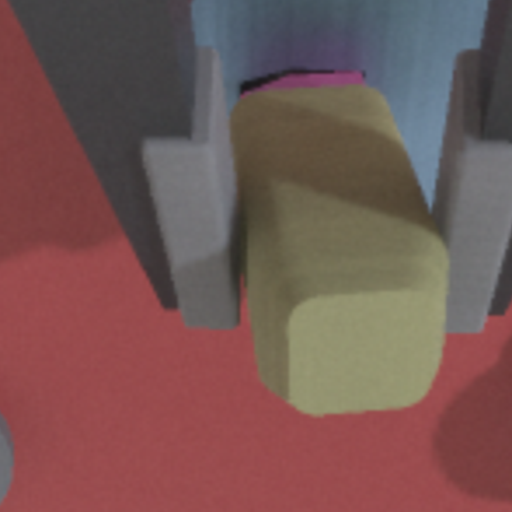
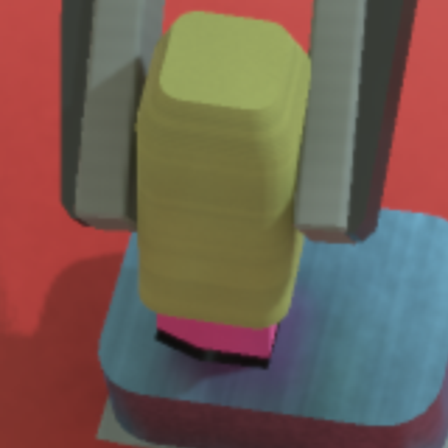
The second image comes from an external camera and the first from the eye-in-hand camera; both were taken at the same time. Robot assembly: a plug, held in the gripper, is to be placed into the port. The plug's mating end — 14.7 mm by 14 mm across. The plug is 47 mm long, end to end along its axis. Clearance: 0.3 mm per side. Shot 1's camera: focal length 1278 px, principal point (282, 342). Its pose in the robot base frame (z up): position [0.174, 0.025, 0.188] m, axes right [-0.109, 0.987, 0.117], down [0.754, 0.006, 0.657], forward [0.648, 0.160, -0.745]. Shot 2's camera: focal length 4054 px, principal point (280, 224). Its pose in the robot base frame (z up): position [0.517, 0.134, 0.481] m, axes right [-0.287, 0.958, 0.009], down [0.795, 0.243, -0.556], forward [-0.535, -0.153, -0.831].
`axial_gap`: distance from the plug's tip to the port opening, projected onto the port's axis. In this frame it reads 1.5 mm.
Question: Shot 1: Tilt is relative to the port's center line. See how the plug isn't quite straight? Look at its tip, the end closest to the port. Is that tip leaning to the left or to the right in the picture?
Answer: Left
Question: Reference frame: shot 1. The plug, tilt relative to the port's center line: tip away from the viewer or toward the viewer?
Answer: away
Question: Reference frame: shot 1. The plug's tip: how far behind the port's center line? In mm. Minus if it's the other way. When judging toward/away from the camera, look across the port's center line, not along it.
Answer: -0.1
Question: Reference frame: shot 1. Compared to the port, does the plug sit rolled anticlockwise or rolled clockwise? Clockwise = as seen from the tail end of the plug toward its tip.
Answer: anticlockwise
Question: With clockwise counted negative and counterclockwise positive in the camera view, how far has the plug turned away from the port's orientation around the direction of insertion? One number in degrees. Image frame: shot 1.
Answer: +3°
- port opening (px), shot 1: (299, 121)
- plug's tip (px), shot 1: (300, 126)
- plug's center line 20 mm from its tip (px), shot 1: (322, 209)
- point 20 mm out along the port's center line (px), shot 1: (301, 215)
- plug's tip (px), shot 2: (221, 306)
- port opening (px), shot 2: (222, 313)
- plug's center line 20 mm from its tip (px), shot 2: (222, 205)
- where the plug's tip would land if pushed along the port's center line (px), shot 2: (222, 313)
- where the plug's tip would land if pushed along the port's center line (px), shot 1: (300, 120)
